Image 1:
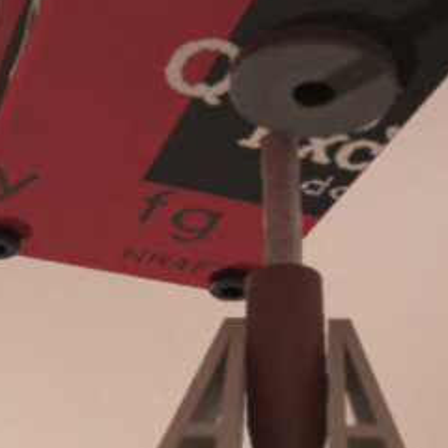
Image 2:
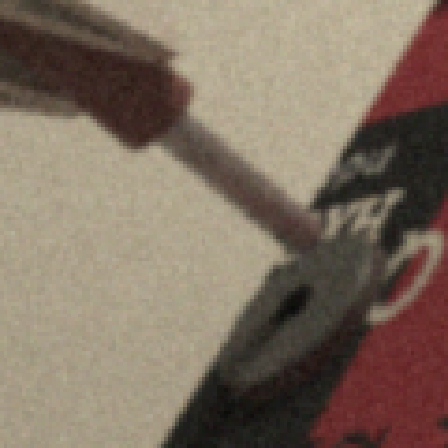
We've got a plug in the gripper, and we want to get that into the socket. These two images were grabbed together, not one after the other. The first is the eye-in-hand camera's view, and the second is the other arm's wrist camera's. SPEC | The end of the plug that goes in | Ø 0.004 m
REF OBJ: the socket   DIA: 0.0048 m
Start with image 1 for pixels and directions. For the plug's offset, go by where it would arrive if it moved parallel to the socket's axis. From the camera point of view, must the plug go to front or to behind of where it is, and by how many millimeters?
To front, 4.1 mm
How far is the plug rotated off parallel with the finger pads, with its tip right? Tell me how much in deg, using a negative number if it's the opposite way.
-2.6
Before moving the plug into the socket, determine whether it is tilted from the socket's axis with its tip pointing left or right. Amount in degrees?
1.4° left
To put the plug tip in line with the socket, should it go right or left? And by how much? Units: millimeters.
3.7 mm right
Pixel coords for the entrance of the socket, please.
[313, 93]
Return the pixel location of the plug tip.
[280, 135]
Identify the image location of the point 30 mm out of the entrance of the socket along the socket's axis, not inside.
[317, 348]
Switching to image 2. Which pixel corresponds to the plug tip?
[310, 241]
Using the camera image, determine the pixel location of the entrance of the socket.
[293, 305]
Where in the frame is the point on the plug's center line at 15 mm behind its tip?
[187, 139]
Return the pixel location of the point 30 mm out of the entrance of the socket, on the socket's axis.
[41, 92]
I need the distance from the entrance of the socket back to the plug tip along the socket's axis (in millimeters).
2.7
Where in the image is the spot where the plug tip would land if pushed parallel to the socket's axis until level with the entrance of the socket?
[331, 259]
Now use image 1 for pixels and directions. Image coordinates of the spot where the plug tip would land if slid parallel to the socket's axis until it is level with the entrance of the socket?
[280, 115]
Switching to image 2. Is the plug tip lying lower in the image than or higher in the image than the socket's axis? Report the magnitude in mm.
5.4 mm higher
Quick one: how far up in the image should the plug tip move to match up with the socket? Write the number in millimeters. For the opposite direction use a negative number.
-5.4
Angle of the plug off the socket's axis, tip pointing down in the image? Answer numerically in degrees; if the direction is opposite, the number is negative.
-1.2
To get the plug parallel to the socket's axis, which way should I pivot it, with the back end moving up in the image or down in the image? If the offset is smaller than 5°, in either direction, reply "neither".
neither
